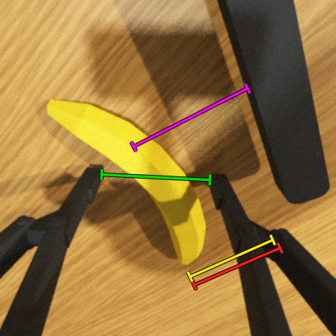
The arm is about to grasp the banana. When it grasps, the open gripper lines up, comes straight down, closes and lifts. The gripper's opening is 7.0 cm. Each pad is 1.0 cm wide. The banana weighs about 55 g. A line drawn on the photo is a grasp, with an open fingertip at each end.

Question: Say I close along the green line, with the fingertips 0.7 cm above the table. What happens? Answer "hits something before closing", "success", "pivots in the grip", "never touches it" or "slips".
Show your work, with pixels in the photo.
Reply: Open fingertips: [101, 174] and [209, 179]
Way in: clear.
The fingers overlap it by 1.6 cm from their tips.
Width at the pads: 4.0 cm
Once gripped, the pads press on it about 10° from head-on.
Weight: about 55 g
Center of mass: [156, 187], 0.8 cm horizontally from the middle of where it's gripped
The pads can hold that.
Answer: success
